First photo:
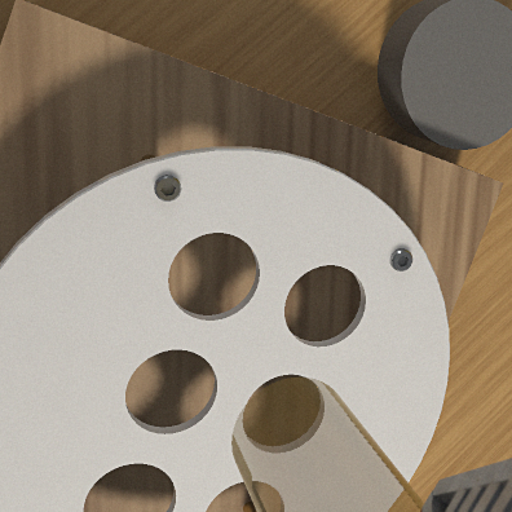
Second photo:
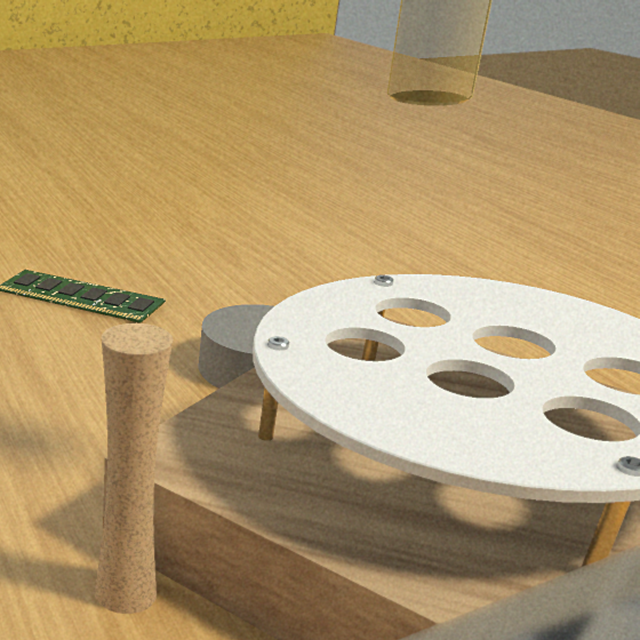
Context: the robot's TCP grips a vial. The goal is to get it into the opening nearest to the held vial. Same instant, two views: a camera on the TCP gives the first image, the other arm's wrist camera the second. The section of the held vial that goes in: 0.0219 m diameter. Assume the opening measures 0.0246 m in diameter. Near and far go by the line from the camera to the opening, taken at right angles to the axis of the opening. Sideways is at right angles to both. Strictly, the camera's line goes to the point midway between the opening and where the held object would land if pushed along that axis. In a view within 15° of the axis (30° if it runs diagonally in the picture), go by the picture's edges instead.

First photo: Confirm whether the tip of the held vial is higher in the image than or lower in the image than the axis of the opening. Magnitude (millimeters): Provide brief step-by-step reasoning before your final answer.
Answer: Tip at (289, 431), opening at (214, 277)
Gap along the axis ≈ 75.8 mm
Pushed straight in, it lands at (207, 293)
Its miss has a component of 14.9 px toward the bottom of the picture
Scale that way ≈ 3.53 px/mm
Offset = 14.9 / 3.53 = 4.2 mm
Final answer: lower, 4.2 mm
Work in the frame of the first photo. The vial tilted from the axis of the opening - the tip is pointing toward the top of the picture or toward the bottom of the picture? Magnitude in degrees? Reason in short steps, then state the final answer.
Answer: Tip at (289, 431)
20 mm back along its center line: (325, 489)
If it were straight, that would be at (326, 492)
The difference has a component of 2.8 px toward the top of the picture
At about 5.51 px/mm, that's 2.8 / 5.51 = 0.5 mm
Its rear end leans asin(0.5 / 20) = 1° that way, so its tip points toward the bottom of the picture
Final answer: down, 1°
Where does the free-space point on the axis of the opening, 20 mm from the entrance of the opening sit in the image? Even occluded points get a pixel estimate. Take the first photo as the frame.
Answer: (231, 302)
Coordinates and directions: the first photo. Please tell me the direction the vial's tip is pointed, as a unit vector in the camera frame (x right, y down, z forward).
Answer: [-0.36, -0.20, 0.91]
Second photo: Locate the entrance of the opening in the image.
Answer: (364, 343)
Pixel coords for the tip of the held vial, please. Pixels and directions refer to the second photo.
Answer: (428, 97)
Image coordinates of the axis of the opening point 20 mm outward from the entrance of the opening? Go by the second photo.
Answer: (376, 285)
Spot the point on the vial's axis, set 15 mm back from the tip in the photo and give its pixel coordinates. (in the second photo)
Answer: (439, 38)
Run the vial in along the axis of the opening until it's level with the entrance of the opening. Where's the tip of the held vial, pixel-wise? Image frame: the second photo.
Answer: (378, 348)
